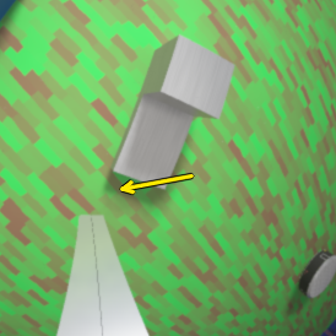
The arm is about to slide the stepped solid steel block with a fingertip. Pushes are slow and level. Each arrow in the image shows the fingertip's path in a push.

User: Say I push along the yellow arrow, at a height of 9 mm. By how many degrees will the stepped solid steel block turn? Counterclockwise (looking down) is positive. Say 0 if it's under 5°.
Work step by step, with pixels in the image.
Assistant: The push goes from (191, 176) to (122, 189).
In the image, it goes mostly left.
The center of mass is at (175, 98). Projected to the push's height, it's at (169, 99).
The push's line passes below the center of mass.
Pushing left, below the center of mass, turns it clockwise.
Answer: -17
